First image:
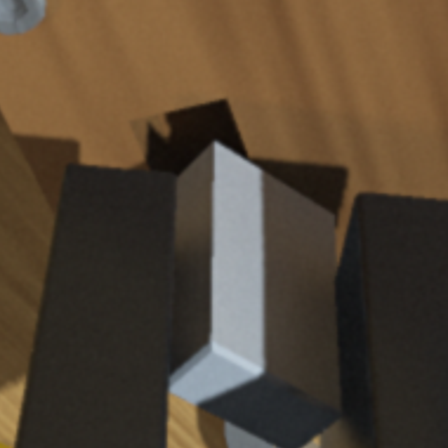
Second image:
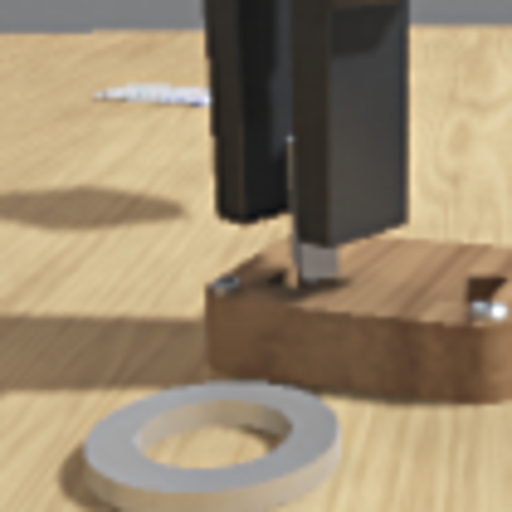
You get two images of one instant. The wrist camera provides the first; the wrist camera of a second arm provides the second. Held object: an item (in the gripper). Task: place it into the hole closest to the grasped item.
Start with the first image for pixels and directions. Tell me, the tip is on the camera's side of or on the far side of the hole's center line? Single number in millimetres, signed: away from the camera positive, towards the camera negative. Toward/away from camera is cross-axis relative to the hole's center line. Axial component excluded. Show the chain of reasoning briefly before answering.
The first image: tip at (251, 197), hole at (204, 176)
The second image: tip at (314, 269), hole at (301, 273)
Let g be the gap along the axis, d the offset away from the first image's camera, and s the offset to the right in the first image
s ≈ 4.4 mm
In the first image it looks 1.8 mm out along the axis: 0.66 g + 0.76 d - 0.02 s = 1.8
In the second image it looks 0.7 mm out along the axis: 0.95 g - 0.22 d - 0.2 s = 0.7
Solving: g = 1.9 mm, d = 0.9 mm
Answer: 0.9

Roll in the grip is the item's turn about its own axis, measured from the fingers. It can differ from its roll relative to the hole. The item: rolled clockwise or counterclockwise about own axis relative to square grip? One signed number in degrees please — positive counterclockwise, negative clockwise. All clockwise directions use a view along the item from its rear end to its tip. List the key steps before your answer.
Across its tip, its midline runs from (195, 163) to (306, 230)
Square in the fingers, that would run from (180, 191) to (322, 204)
So it's rolled about 31° clockwise
Answer: -31

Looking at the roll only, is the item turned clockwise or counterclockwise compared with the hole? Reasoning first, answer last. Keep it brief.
Across its tip, its midline runs from (195, 163) to (306, 230)
Matched to the hole, that would run from (231, 144) to (270, 247)
So it's rolled about 35° counterclockwise
Answer: Counterclockwise
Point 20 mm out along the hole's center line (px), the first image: (201, 331)
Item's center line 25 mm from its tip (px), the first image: (253, 399)
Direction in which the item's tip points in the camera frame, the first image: [0.00, -0.74, 0.68]
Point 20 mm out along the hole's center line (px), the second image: (298, 176)
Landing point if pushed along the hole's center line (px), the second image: (314, 277)
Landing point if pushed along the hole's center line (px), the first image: (251, 184)

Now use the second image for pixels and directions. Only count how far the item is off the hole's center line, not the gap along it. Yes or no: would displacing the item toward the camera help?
No

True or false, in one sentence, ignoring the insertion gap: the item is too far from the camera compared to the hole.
False, it is not too far from the camera.
